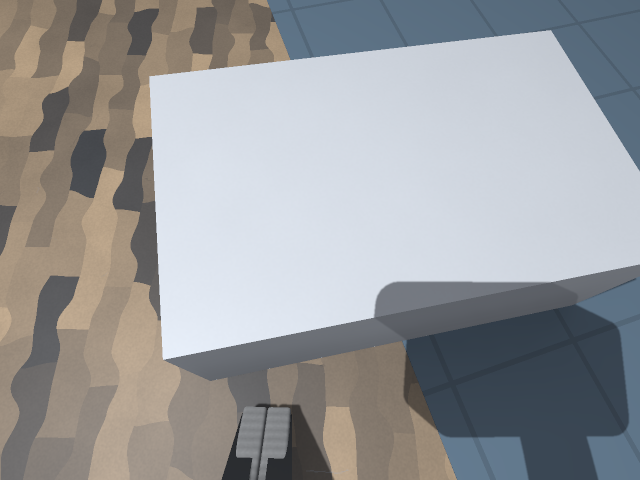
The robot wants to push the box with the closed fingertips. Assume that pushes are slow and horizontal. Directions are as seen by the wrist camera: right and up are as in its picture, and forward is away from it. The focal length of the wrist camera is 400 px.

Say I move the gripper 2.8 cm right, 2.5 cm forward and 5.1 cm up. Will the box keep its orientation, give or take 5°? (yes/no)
no

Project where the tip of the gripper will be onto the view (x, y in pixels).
[354, 242]

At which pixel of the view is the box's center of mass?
[383, 203]

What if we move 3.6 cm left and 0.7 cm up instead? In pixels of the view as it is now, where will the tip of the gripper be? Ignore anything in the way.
[146, 392]
